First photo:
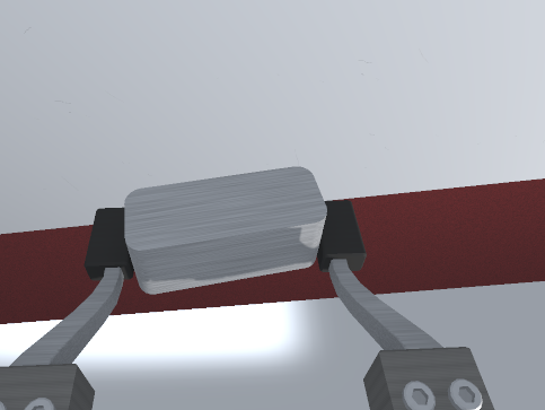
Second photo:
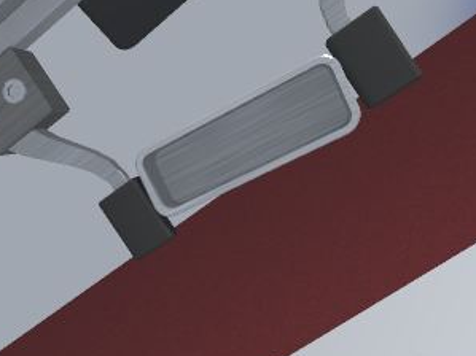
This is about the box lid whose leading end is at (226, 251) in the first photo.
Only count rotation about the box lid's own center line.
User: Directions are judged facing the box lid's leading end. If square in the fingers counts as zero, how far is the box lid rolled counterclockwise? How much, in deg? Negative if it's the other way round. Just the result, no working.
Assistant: -8
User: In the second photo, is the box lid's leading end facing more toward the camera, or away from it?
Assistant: toward
